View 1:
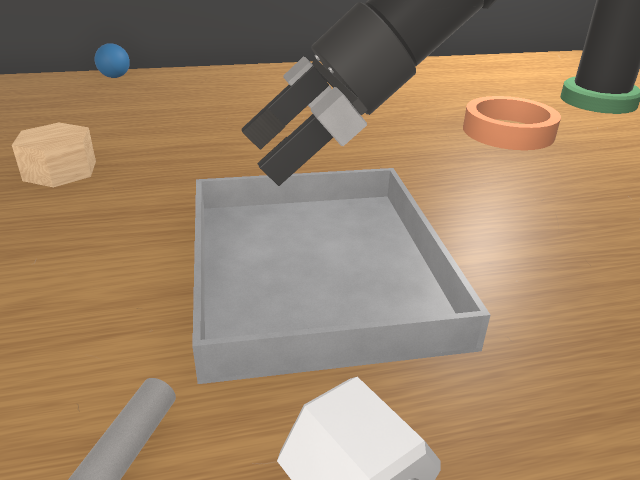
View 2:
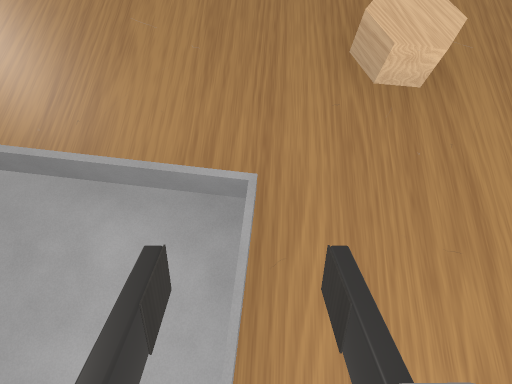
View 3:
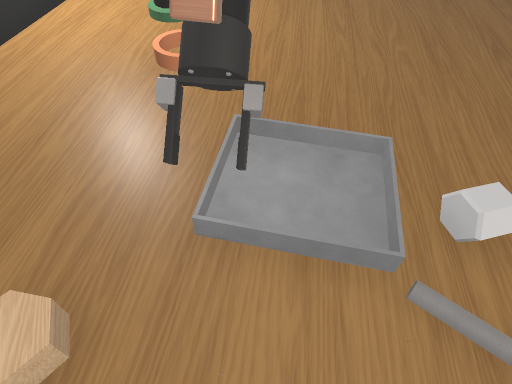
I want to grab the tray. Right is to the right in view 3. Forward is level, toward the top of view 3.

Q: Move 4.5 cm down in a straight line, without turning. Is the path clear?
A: No
